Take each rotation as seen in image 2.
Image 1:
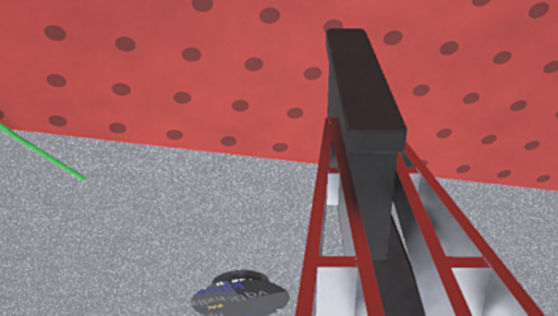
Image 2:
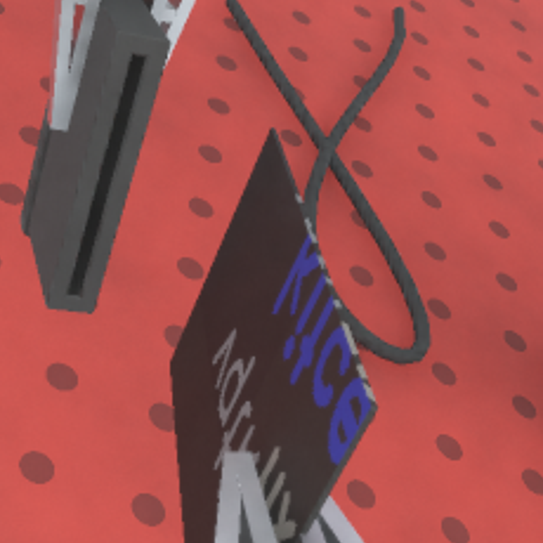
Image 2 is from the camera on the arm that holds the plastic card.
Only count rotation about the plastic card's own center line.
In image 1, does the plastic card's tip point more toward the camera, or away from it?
toward

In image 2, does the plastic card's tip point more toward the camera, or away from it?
away

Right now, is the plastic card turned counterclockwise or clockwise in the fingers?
clockwise

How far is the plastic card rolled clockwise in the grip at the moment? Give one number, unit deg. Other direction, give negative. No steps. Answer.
18
